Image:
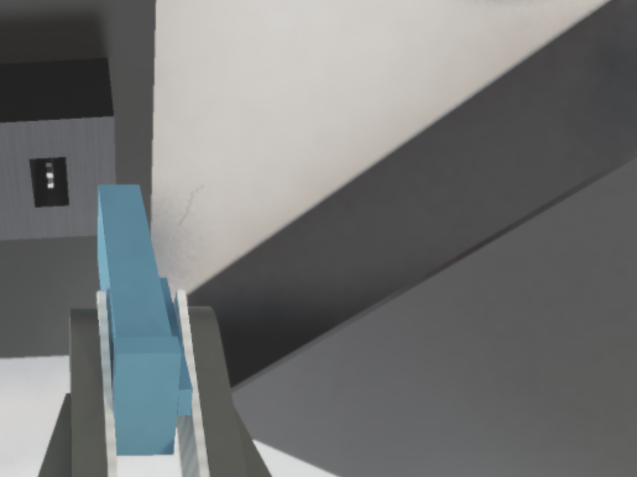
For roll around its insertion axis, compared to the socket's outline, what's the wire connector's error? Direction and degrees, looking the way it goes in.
Clockwise 3°

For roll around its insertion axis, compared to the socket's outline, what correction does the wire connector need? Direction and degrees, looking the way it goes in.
Counterclockwise 3°

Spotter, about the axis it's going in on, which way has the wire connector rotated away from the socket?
Clockwise

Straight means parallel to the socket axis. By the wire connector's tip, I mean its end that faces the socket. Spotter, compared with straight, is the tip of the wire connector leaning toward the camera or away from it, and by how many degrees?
Away from the camera, 17°

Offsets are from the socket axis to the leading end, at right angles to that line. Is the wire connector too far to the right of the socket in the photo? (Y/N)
Y

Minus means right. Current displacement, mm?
-8.2 mm

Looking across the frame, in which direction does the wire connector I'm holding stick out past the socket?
To the right.

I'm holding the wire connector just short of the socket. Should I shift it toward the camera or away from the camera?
I should shift it away from the camera.

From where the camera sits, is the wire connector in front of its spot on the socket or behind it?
in front

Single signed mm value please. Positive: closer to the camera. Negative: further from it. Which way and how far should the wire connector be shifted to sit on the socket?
-10.1
